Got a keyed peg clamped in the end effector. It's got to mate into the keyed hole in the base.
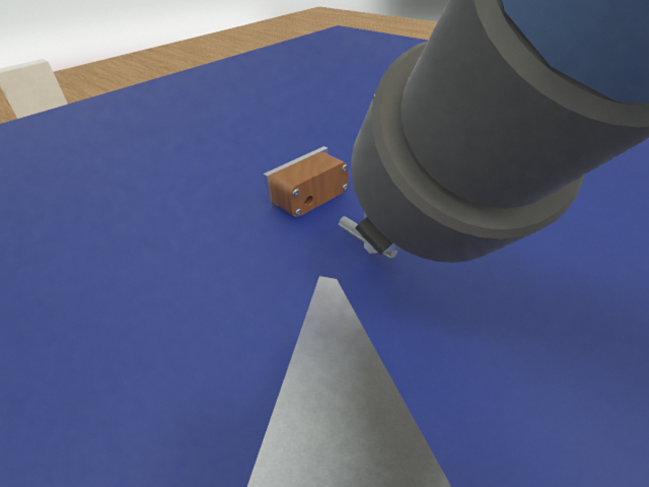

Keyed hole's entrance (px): (309, 200)
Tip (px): (342, 220)
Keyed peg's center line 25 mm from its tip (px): (365, 235)
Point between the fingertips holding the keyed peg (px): (374, 243)
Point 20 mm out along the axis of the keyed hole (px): (325, 210)
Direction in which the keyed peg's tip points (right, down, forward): [-0.65, -0.47, 0.60]
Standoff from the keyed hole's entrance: 41 mm
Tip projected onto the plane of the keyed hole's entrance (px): (308, 200)
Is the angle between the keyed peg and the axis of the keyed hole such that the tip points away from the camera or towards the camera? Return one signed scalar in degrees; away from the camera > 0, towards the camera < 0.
+1.0
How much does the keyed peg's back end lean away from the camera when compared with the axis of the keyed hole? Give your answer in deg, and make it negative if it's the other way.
-1.0
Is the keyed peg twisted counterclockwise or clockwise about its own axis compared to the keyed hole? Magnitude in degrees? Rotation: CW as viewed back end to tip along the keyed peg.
Unclear from this view: somewhere between 11.0 degrees clockwise and 23.0 degrees counterclockwise. A closer look or another angle would help.
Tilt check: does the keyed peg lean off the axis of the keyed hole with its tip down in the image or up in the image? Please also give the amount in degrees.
1.5 degrees up
